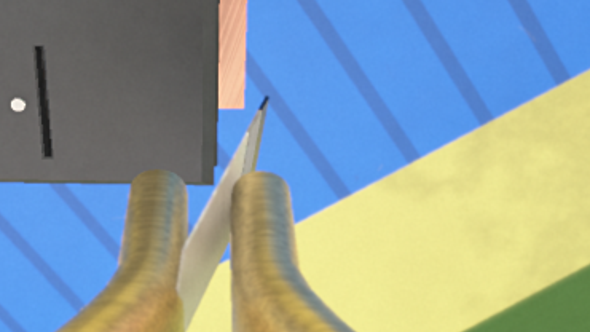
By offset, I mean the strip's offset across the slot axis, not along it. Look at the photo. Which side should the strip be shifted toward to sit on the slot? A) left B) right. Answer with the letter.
A

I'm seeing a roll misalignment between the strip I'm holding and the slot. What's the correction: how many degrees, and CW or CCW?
7° CCW

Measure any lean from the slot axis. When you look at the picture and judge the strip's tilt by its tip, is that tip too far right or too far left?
The tip is too far right.

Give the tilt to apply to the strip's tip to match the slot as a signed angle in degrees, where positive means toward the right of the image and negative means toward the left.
-17°

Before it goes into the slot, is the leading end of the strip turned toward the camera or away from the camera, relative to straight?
toward

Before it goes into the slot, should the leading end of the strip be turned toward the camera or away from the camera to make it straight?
away

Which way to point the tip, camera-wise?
Away from the camera.

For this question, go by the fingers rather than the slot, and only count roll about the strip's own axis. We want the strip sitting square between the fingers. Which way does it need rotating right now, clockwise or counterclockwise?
It needs rotating counterclockwise, by 7°.

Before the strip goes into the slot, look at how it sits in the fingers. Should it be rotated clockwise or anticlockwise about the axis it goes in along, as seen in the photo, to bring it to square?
It should be rotated anticlockwise.

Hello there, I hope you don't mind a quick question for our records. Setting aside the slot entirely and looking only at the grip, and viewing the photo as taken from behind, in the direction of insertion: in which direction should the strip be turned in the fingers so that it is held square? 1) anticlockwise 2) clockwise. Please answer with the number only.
1
